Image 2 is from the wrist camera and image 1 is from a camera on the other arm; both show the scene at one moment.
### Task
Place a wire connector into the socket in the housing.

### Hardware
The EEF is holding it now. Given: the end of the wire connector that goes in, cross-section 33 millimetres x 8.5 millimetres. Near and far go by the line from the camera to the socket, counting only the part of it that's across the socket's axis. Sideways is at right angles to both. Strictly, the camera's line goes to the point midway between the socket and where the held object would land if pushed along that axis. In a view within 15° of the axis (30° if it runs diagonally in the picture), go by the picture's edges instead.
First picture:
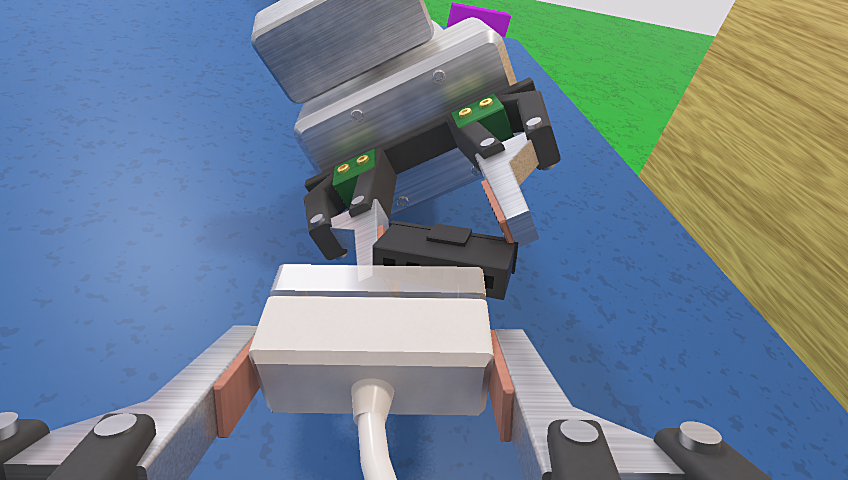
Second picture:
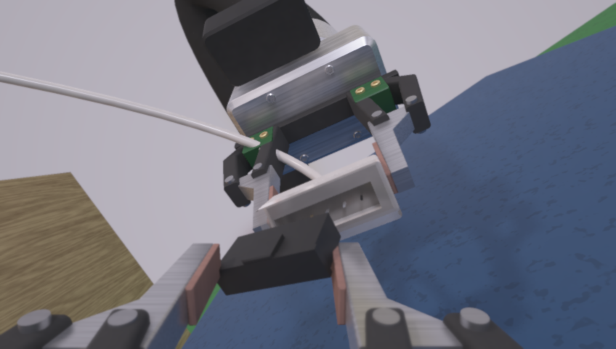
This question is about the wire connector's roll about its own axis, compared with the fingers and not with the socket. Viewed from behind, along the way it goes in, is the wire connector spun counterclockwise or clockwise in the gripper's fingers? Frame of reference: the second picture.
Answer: counterclockwise
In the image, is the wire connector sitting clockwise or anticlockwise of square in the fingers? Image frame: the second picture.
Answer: anticlockwise
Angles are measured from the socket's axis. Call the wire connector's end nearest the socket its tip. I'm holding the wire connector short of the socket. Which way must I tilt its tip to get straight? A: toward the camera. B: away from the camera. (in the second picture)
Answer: B
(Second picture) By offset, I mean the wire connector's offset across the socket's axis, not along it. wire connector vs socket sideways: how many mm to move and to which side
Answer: 7.9 mm, right
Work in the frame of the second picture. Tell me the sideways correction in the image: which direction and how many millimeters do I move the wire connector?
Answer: Right, 7.9 mm
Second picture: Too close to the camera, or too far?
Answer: Too far.
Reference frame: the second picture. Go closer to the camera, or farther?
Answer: Closer.
